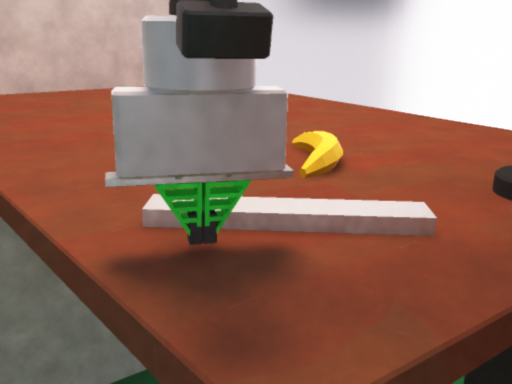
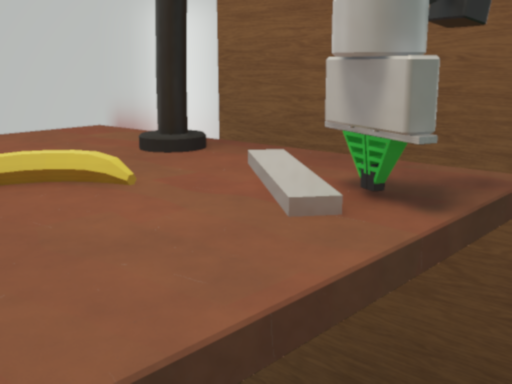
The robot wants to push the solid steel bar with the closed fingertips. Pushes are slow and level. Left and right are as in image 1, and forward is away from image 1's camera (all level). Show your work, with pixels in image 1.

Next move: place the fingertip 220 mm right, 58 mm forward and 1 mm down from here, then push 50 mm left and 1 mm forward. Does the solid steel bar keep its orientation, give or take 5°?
Center of mass: (287, 214)
Path: (474, 220) to (413, 218)
Looking along the push, its line passes 1 mm right of the center of mass.
That leaves almost no lever to turn it.
Answer: Yes
